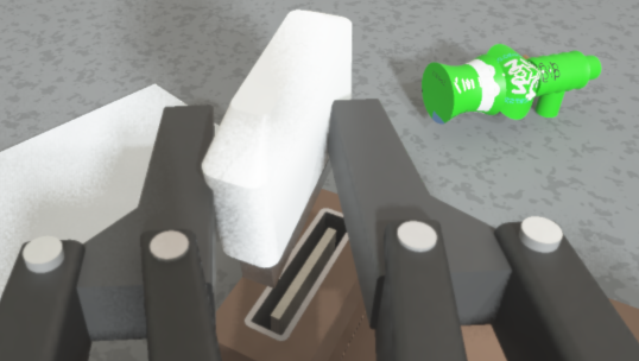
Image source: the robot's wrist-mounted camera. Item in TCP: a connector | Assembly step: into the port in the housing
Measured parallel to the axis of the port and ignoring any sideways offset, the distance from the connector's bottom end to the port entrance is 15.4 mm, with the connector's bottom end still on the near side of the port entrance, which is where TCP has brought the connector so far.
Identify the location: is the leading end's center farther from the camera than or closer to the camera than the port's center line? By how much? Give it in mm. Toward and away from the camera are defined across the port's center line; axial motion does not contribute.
0.3 mm farther
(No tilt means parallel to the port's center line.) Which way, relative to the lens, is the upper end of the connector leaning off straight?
Toward the lens
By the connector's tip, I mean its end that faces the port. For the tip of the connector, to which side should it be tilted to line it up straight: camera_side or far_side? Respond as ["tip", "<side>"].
["tip", "camera_side"]
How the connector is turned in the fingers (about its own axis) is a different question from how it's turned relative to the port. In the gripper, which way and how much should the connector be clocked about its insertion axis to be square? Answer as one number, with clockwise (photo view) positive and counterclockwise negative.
-28°
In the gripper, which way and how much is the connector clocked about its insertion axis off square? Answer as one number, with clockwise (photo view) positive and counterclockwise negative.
28°
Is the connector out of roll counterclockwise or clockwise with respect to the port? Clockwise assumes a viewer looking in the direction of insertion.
counterclockwise
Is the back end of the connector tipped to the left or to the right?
left
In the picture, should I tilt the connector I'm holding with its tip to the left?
Yes
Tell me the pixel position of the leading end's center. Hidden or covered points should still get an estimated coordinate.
(294, 209)
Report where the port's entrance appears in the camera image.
(305, 267)
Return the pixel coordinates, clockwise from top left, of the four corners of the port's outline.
(325, 211), (353, 221), (281, 336), (249, 321)
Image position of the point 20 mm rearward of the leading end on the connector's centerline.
(288, 139)
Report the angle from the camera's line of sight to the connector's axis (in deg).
36
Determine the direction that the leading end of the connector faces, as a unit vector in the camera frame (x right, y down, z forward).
[0.12, 0.67, 0.73]
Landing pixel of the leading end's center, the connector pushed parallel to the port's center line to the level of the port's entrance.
(292, 265)
